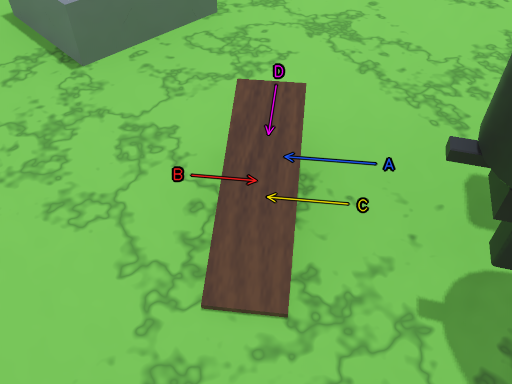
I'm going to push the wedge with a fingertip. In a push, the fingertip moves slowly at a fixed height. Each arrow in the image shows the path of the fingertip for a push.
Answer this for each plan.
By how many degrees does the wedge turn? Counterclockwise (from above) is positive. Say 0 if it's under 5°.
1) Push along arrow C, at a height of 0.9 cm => -27
